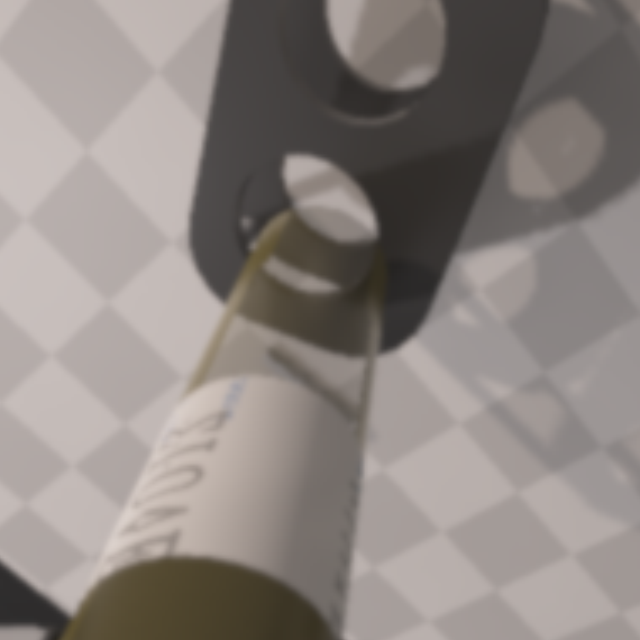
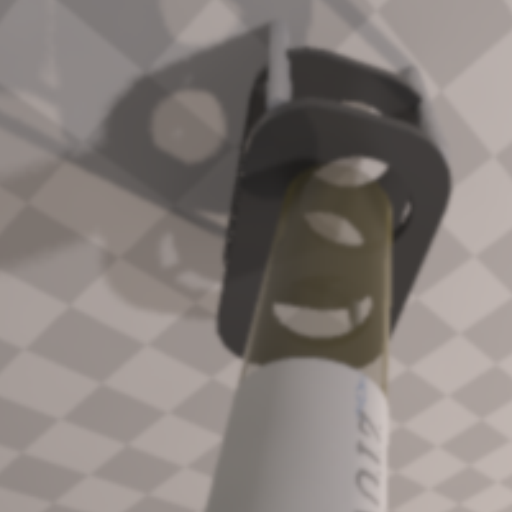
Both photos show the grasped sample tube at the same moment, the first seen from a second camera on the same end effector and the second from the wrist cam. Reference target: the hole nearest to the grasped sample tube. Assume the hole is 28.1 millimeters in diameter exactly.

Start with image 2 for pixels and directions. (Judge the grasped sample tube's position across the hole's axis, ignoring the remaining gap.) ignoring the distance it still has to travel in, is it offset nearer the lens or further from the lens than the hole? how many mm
nearer the lens, 5 mm
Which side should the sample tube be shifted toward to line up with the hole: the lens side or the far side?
the far side
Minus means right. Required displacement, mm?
-5 mm
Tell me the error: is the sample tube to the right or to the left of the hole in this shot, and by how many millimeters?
To the left, 5 millimeters
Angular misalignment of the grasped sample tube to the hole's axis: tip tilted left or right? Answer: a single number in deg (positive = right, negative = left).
8
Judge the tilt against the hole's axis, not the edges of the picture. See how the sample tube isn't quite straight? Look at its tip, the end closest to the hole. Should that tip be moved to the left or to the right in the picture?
Left
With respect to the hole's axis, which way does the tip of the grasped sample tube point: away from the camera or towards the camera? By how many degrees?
away, 1°
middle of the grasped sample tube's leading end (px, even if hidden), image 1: (320, 270)
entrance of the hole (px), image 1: (304, 232)
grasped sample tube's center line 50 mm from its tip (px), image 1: (278, 415)
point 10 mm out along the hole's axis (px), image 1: (290, 250)
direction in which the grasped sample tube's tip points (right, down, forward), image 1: [0.03, -0.60, 0.80]
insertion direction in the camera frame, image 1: [0.16, -0.57, 0.80]
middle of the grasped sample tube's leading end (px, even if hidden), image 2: (338, 210)
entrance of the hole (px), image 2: (357, 209)
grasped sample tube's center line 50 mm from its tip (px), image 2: (318, 362)
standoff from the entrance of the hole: 7 mm
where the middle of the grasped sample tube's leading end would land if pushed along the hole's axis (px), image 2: (336, 194)
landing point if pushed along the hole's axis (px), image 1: (329, 256)
